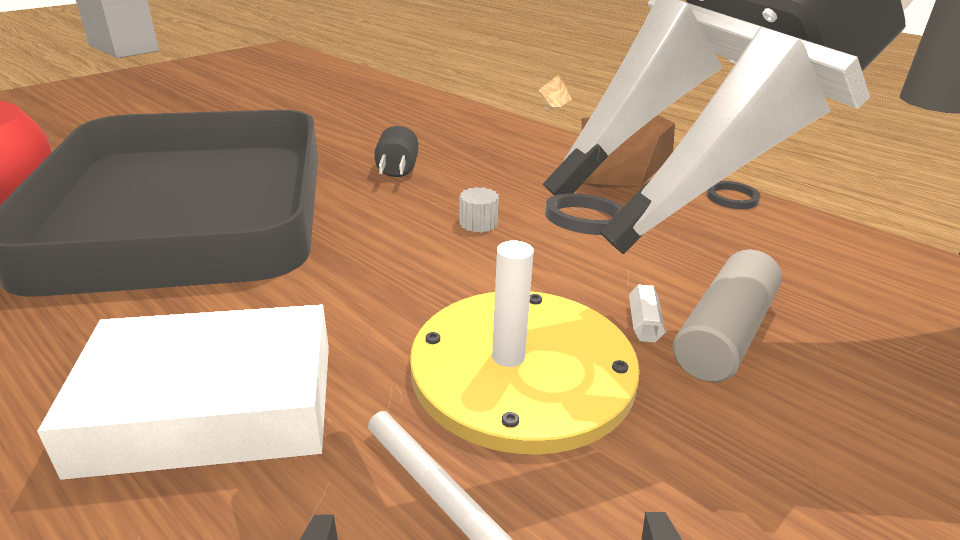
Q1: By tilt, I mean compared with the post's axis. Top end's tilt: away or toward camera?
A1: away

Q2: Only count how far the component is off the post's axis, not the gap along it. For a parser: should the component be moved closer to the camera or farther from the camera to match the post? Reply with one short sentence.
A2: It should be moved closer to the camera.

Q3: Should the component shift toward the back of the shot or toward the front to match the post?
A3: Toward the front

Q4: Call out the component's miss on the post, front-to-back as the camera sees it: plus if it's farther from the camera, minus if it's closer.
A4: +22 mm

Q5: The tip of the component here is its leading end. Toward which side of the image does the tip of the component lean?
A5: Left

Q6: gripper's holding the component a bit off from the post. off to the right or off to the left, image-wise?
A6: to the right

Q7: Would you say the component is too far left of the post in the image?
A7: No

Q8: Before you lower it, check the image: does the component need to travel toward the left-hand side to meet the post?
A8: Yes
